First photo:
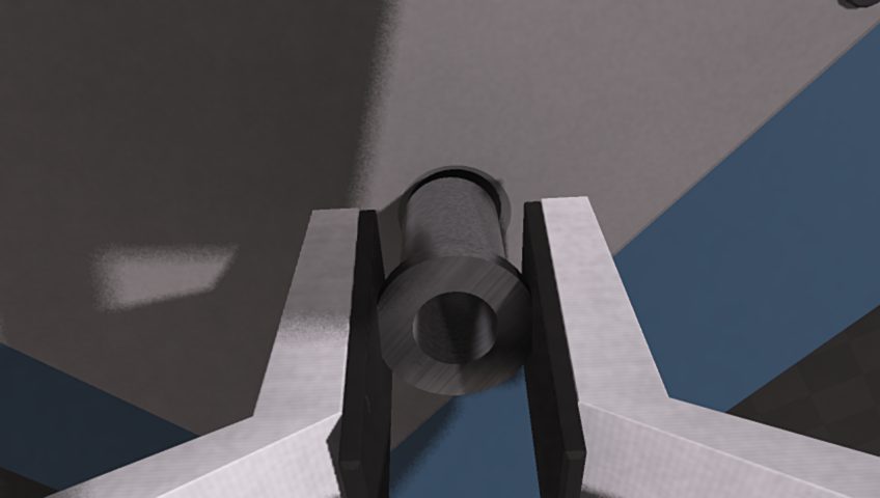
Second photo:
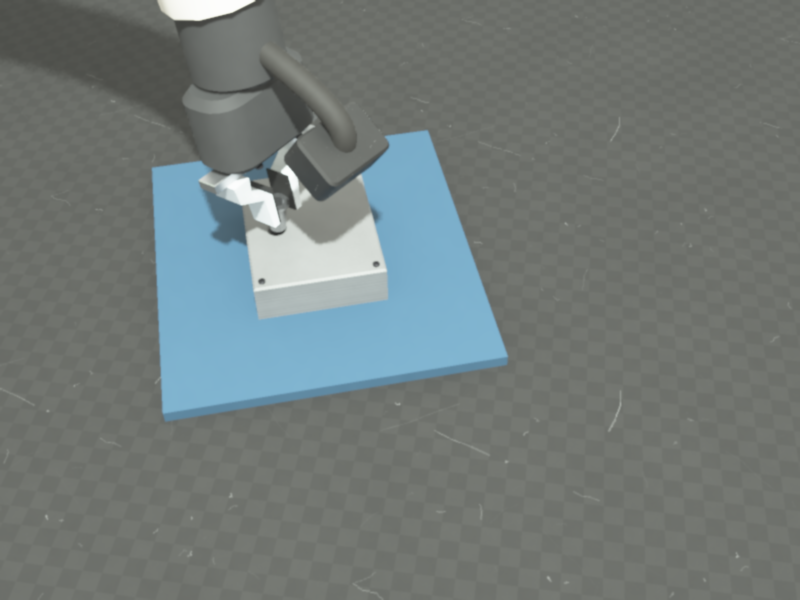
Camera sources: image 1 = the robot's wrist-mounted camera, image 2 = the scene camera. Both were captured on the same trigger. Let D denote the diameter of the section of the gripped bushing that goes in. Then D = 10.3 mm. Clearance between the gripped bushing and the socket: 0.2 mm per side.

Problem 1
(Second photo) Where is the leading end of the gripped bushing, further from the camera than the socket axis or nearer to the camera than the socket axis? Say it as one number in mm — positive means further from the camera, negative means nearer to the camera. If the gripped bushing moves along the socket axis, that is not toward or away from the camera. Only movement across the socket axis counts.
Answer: -0.3

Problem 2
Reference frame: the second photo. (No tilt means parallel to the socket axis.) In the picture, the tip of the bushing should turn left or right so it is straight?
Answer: right

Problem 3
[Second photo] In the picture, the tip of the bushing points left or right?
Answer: left
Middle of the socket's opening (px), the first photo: x=454, y=215
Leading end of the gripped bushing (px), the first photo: x=450, y=221
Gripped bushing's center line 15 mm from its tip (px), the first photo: x=453, y=290
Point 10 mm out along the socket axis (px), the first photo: x=458, y=267
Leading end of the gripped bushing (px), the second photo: x=277, y=225
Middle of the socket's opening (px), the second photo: x=276, y=228
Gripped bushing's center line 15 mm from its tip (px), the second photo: x=277, y=208
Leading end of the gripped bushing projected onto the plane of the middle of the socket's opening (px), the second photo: x=278, y=228
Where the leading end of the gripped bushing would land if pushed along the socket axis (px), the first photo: x=449, y=208
